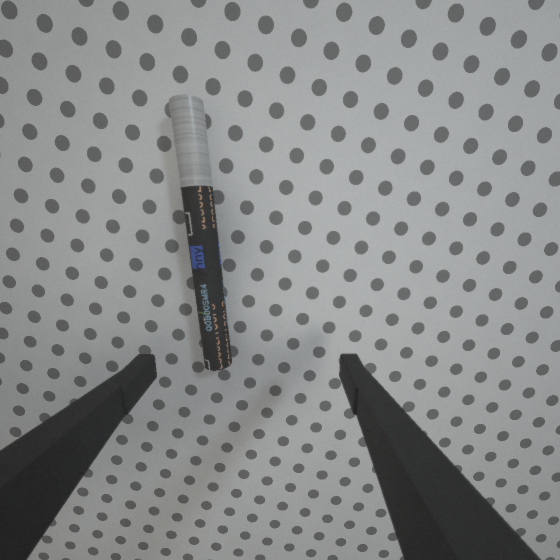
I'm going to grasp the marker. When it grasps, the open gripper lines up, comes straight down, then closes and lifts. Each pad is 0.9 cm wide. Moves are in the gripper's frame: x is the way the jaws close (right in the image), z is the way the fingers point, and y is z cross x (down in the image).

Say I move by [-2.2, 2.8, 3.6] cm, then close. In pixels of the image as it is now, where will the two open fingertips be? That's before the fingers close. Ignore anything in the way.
[150, 377] and [287, 377]

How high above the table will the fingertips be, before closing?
0.8 cm

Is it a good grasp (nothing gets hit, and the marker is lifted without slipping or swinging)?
No.
